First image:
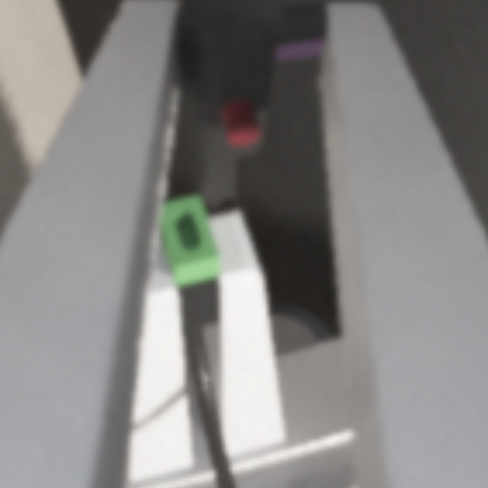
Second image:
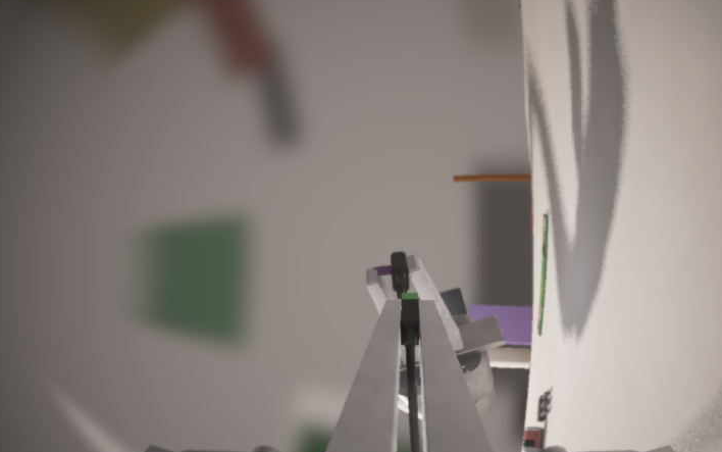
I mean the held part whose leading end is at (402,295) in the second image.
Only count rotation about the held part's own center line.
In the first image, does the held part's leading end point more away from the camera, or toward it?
Away
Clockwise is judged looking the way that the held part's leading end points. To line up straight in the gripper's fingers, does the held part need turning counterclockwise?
No
